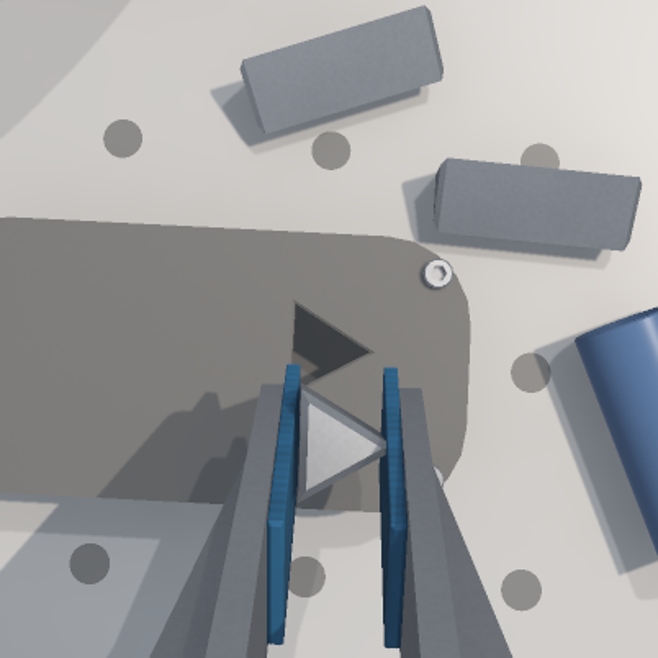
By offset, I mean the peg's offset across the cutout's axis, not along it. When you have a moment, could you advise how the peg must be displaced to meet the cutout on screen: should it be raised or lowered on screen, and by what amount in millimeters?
Raised, 11.7 mm

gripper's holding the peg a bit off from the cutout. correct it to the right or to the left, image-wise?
to the left

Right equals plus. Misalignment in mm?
1.3 mm

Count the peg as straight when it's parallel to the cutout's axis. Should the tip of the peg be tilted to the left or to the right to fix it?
The tip should be tilted to the right.
